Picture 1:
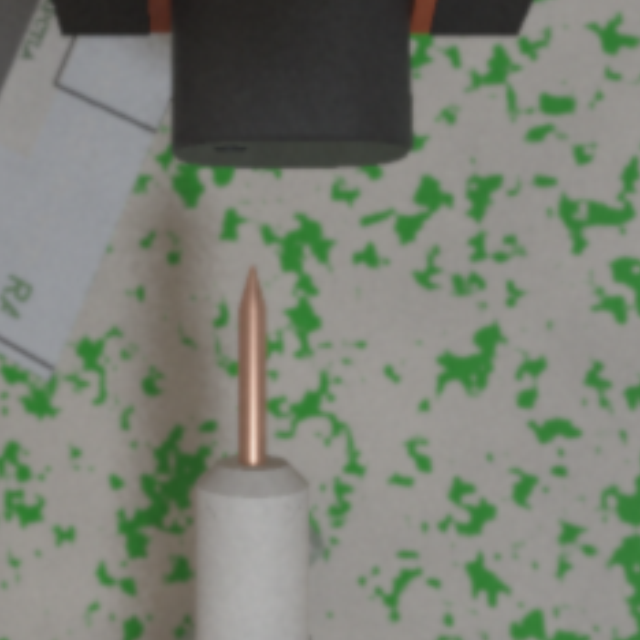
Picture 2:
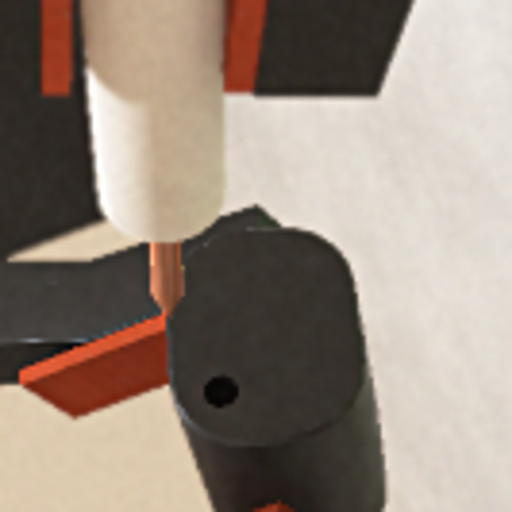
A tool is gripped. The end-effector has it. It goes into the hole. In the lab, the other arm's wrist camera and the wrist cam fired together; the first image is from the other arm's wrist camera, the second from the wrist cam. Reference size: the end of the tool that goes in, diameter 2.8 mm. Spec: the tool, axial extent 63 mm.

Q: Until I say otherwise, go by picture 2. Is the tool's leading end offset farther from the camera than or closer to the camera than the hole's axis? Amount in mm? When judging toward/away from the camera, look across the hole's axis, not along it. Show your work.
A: Picture 2: tip at (169, 316), hole at (221, 391)
Picture 1: tip at (252, 265), hole at (230, 148)
Let g be the gap along the axis, d the offset away from picture 2's camera, and s the offset to the right in picture 2
s ≈ -2.5 mm
In picture 2 it looks 8.3 mm out along the axis: 0.49 g + 0.87 d + 0.01 s = 8.3
In picture 1 it looks 11.5 mm out along the axis: 0.99 g - 0.03 d + 0.15 s = 11.5
Solving: g = 12.1 mm, d = 2.8 mm
=> 2.8 mm farther

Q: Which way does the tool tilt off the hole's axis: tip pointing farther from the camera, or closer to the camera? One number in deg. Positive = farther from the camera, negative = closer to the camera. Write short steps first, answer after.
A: Tip at (169, 316)
30 mm back along its center line: (159, 128)
If it were straight, that would be at (105, 132)
The difference has a component of 10.3 px closer to the camera
At about 9.45 px/mm, that's 10.3 / 9.45 = 1.1 mm
Its tail end leans asin(1.1 / 30) = 2° that way, so its tip points farther from the camera
=> 2

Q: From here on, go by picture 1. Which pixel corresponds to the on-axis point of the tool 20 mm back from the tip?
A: (252, 472)

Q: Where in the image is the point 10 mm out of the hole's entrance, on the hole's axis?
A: (231, 246)

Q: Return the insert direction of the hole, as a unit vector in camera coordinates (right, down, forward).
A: [0.00, -0.97, 0.22]

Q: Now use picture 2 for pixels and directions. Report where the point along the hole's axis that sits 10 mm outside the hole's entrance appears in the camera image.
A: (205, 341)

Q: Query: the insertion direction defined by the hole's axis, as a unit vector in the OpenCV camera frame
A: [0.23, 0.58, 0.78]

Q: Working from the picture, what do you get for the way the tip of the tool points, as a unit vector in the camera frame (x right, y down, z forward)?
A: [0.08, 0.59, 0.80]

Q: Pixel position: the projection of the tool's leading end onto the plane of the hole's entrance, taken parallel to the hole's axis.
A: (189, 376)

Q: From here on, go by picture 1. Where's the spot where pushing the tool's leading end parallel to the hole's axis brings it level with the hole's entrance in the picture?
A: (251, 144)

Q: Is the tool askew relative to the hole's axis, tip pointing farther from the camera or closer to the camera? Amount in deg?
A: 9° closer

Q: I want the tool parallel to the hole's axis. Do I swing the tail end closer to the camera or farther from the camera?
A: closer
